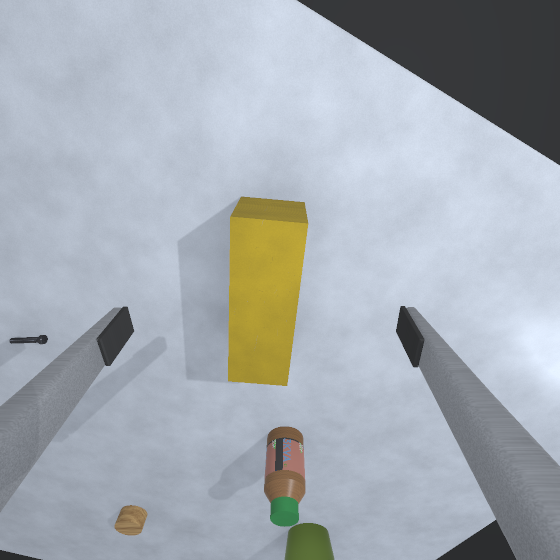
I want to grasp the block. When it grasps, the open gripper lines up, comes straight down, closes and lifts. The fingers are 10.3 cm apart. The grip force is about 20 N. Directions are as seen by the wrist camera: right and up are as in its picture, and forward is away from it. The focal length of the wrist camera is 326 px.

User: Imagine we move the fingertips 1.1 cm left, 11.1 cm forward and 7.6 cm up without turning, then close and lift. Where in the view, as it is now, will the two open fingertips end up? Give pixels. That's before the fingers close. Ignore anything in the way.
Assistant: (186, 197) and (327, 195)

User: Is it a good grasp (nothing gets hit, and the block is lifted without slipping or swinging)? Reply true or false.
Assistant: false

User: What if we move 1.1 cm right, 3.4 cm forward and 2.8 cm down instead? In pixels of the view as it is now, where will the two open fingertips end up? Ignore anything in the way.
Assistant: (184, 367) and (394, 368)

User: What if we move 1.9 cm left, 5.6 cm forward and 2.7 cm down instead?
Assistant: (142, 355) and (326, 355)

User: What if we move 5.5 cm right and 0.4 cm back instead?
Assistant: (272, 319) and (550, 319)

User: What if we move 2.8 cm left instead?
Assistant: (60, 318) and (325, 318)

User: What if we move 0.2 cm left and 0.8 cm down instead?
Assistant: (126, 339) and (392, 339)

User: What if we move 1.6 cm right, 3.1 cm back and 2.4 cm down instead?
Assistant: (136, 414) and (492, 417)

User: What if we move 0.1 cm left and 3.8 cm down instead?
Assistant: (127, 414) and (394, 416)
